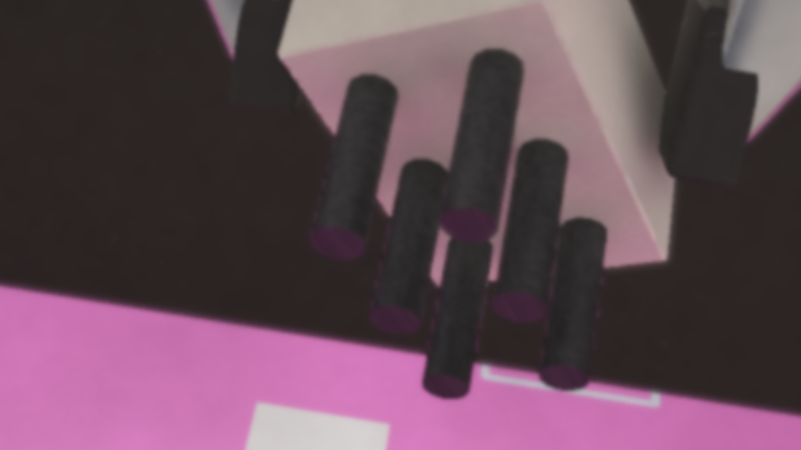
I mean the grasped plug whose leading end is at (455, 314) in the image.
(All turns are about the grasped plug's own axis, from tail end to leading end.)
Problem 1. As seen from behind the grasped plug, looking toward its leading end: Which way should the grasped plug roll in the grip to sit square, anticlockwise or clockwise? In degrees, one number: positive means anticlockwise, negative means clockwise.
+28
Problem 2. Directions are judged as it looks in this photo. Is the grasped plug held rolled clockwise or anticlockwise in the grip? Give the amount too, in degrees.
28° anticlockwise
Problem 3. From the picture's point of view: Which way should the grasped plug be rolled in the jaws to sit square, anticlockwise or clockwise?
Clockwise
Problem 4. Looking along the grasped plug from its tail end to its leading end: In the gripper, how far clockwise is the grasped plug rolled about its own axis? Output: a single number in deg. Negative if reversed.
+28
